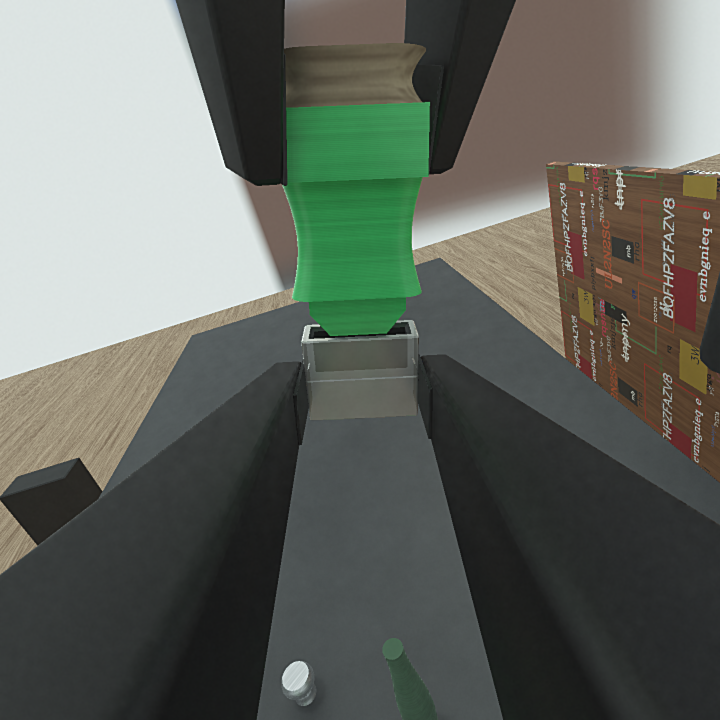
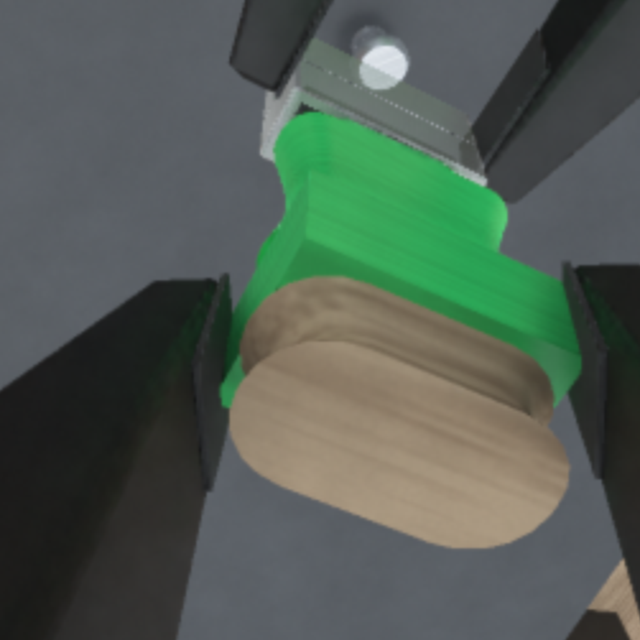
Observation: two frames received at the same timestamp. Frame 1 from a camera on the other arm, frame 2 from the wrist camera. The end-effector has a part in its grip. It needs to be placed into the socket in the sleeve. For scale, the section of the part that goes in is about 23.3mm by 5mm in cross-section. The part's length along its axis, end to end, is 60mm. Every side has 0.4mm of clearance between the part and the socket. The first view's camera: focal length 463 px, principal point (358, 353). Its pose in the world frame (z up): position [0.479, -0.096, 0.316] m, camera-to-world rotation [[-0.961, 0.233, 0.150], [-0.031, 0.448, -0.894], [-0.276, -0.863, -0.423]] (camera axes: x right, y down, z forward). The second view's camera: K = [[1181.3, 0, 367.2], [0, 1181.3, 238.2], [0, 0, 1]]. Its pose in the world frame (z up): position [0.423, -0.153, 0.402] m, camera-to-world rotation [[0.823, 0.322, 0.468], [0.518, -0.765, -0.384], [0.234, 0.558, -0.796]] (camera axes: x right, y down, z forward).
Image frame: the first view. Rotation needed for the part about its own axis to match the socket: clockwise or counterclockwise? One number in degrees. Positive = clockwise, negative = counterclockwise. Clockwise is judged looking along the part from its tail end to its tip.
1
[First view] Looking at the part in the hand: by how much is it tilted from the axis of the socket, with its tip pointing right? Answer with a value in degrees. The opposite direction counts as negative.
0
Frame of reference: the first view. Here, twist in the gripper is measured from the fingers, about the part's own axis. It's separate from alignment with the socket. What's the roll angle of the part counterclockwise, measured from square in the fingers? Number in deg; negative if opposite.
-30
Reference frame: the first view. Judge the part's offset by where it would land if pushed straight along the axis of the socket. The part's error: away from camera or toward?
Toward the camera.
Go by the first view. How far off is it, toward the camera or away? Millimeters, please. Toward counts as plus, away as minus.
+3.7 mm
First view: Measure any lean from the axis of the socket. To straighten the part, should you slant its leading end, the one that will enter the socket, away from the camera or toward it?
away
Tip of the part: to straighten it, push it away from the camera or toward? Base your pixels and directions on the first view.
Away
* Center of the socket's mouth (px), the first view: (359, 330)
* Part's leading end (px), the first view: (358, 332)
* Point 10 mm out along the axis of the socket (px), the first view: (357, 293)
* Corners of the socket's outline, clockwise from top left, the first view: (314, 327), (404, 323), (407, 332), (312, 337)
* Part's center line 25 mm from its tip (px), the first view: (354, 231)
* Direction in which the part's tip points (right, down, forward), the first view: [0.04, 0.92, 0.39]
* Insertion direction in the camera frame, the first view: [0.05, 0.89, 0.45]
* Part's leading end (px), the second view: (390, 150)
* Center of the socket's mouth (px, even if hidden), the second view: (374, 168)
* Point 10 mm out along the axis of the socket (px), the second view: (378, 201)
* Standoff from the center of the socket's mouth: 1.0 mm
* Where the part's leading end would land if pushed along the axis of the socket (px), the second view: (390, 147)
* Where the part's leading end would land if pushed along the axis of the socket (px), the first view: (358, 336)
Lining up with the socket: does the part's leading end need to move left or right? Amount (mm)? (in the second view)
2.4 mm left
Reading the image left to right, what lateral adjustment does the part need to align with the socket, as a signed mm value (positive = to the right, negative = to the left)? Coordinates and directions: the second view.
-2.4 mm
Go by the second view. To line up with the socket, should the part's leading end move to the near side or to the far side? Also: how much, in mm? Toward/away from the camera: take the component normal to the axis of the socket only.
2.9 mm to the far side
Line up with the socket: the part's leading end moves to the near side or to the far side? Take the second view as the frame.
Far side
